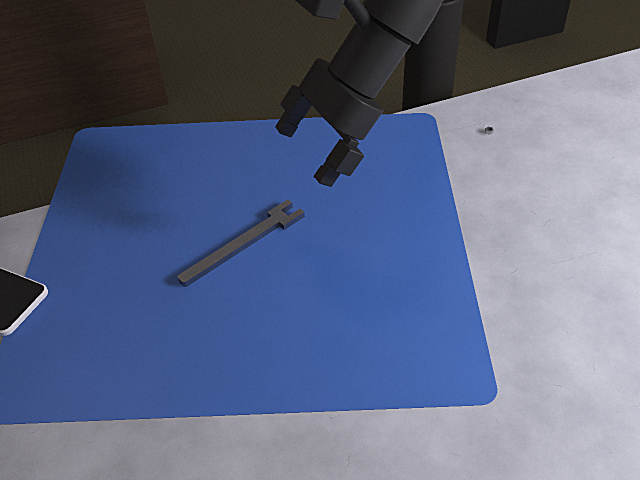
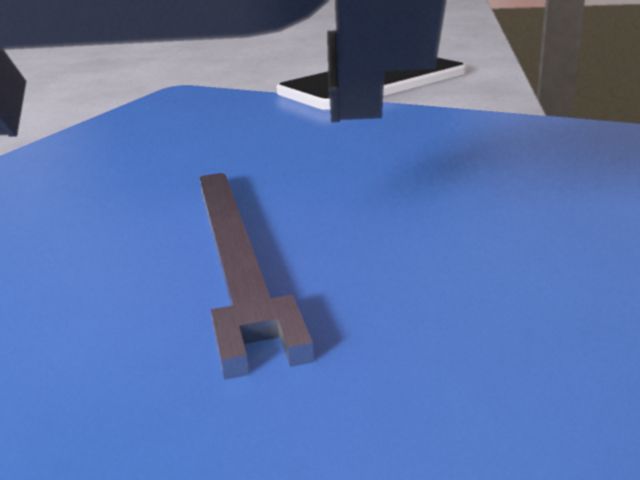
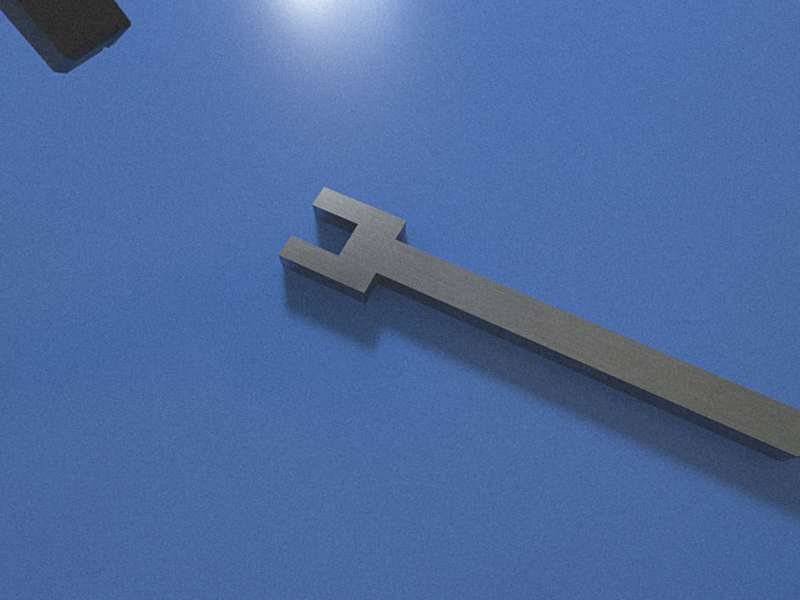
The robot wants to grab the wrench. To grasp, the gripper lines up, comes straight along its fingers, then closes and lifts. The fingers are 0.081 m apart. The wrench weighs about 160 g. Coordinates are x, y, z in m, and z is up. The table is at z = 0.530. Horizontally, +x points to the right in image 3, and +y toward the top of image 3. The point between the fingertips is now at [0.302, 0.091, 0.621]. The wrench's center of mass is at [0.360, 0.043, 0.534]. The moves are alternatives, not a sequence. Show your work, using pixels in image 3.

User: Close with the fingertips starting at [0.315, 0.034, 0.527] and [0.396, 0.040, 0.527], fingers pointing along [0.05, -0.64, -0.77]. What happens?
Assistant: Open fingertips: [363, 350] and [614, 333]
Their height above the table: -0.003 m
Way in: a finger hits the wrench at [356, 279].
Answer: A finger hits the wrench on the way in.

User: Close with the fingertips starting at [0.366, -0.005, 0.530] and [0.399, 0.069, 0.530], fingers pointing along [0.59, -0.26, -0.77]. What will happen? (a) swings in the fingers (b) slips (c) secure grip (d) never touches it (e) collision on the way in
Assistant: Open fingertips: [539, 475] and [613, 249]
Their height above the table: 0.000 m
Way in: a finger hits the table at [585, 234].
Answer: e

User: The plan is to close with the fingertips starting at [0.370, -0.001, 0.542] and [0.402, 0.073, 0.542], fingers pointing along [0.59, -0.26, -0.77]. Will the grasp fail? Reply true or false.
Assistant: Open fingertips: [561, 454] and [634, 220]
Their height above the table: 0.012 m
Way in: clear.
The fingers overlap it by 0.002 m from their tips.
Width at the pads: 0.013 m
Once gripped, the pads press on it head-on.
Weight: about 160 g
Center of mass: [507, 314]
The pads can hold that.
Answer: false

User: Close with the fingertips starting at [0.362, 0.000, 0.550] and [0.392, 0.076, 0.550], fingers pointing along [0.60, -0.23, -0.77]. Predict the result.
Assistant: Open fingertips: [539, 441] and [607, 197]
Their height above the table: 0.020 m
Way in: clear.
Between the pads: nothing. They close 0.009 m short of it.
Answer: The fingers miss it, and close on air.
